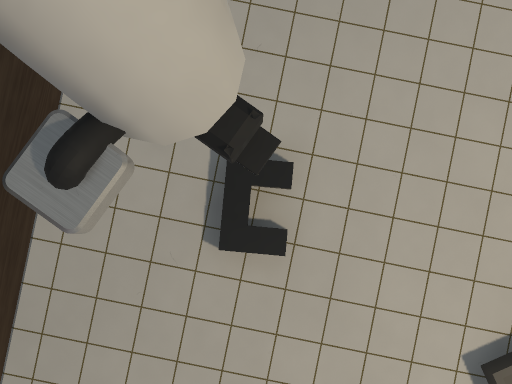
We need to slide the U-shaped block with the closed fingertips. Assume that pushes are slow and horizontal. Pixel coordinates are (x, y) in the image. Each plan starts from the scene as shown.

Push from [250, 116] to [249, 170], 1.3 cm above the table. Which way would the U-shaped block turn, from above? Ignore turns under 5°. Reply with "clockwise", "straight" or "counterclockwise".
straight

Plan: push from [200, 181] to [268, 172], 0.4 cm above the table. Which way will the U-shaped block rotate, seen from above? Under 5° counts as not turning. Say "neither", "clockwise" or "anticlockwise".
clockwise

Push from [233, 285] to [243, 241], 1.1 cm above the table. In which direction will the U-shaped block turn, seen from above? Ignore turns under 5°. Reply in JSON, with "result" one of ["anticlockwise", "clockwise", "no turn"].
{"result": "no turn"}

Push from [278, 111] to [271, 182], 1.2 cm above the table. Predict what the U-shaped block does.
It slides, and turns clockwise by about 15° (seen from above).

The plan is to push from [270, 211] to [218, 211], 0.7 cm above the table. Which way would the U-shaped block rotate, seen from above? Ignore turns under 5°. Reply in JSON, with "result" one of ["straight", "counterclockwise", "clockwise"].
{"result": "clockwise"}

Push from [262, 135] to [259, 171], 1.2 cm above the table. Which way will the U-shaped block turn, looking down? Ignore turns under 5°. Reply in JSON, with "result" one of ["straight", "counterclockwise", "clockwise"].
{"result": "straight"}

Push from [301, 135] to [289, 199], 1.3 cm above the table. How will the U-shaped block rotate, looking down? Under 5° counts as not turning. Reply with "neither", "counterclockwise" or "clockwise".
clockwise

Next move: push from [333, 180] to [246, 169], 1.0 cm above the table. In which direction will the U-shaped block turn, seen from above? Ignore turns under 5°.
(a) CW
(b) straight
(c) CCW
c

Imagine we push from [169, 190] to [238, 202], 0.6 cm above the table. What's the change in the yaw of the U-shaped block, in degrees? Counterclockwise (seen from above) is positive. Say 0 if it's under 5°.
0

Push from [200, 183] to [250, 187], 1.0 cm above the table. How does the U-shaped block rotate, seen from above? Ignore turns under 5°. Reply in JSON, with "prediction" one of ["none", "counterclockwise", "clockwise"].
{"prediction": "clockwise"}
